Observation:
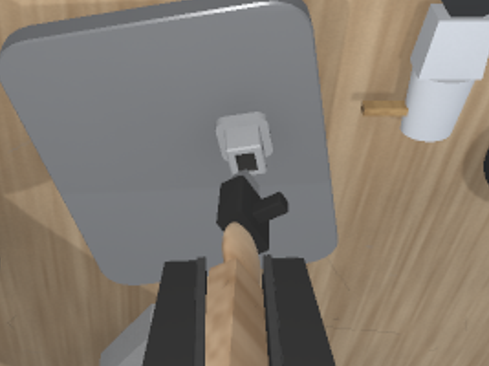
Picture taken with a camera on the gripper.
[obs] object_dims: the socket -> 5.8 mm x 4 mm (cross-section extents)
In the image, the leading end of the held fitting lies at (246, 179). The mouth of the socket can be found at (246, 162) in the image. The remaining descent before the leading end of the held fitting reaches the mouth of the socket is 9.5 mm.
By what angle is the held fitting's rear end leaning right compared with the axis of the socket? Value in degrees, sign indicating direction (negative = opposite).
-6
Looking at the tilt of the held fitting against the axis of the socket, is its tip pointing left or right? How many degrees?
6 deg right
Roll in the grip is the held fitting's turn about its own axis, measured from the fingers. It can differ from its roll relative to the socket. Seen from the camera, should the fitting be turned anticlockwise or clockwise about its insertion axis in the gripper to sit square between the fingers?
Clockwise
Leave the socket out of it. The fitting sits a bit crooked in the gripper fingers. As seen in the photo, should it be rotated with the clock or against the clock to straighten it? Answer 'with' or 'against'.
with
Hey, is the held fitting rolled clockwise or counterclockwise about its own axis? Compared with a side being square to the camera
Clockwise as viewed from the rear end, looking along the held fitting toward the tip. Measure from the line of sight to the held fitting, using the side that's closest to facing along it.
Counterclockwise
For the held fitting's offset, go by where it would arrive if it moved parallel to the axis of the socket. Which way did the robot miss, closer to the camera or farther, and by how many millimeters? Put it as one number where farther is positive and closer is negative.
-6.6 mm
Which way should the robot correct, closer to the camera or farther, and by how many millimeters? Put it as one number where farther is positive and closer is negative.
+6.6 mm
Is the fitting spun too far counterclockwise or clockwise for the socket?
Counterclockwise
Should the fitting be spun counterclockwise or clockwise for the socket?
Clockwise
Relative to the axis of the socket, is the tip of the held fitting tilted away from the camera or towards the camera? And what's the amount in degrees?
12 deg away
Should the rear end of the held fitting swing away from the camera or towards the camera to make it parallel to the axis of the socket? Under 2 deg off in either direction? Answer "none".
Away
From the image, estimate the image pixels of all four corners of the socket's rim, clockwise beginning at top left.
(235, 155), (253, 153), (257, 169), (239, 172)
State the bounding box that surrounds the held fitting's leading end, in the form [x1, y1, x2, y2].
[232, 168, 259, 191]
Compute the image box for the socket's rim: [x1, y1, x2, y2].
[235, 153, 257, 172]
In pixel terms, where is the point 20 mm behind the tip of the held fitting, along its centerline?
(241, 258)
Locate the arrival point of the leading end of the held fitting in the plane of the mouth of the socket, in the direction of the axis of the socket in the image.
(243, 143)
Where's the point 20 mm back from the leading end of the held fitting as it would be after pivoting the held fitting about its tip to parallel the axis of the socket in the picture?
(253, 273)
